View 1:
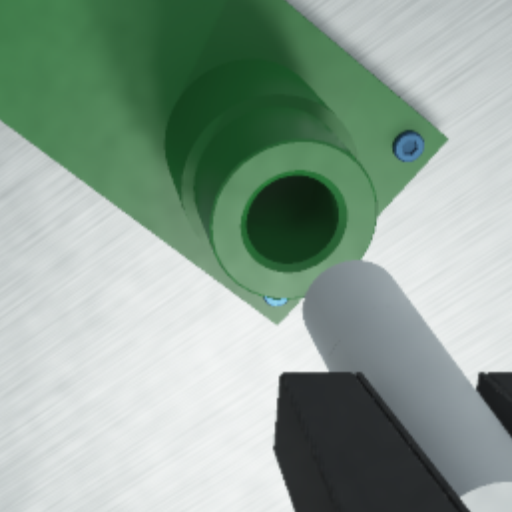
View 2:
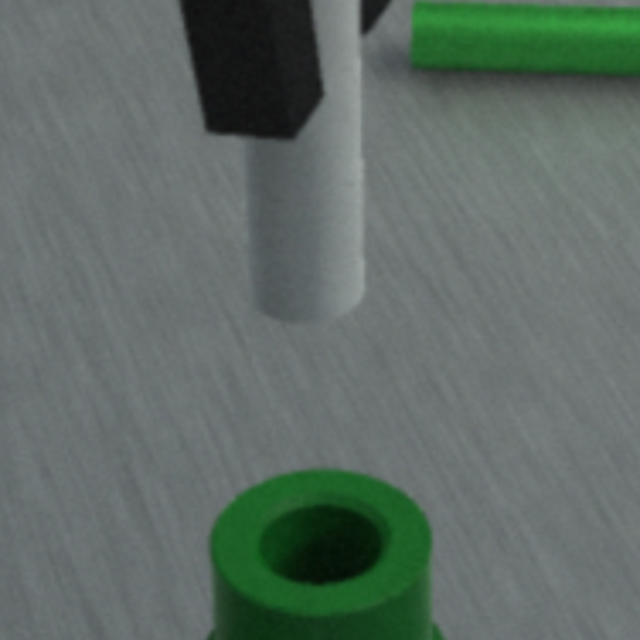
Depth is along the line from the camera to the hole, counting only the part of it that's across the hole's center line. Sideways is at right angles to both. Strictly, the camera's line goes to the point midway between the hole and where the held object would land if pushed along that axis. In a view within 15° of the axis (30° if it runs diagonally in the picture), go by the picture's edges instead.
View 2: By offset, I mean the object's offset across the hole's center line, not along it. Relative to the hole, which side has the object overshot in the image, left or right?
Left
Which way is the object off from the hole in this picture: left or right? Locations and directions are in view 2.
left
